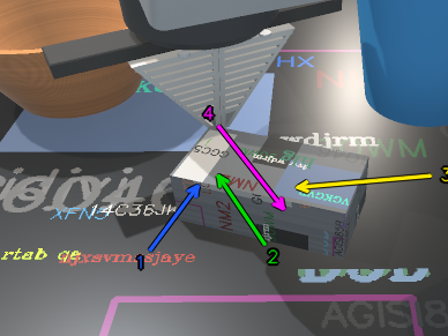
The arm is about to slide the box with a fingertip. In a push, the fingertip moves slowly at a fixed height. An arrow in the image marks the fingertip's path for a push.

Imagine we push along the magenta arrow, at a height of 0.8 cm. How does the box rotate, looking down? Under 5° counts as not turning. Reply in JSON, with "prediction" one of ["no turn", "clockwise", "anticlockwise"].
{"prediction": "anticlockwise"}
